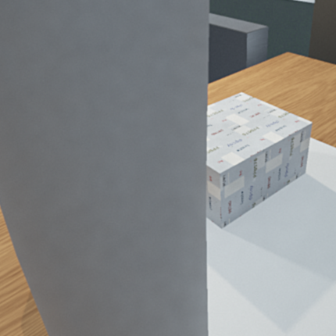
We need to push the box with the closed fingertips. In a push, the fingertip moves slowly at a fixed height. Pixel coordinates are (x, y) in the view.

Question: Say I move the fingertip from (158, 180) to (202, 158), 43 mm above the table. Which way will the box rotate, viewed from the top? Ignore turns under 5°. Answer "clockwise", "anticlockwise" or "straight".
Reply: straight
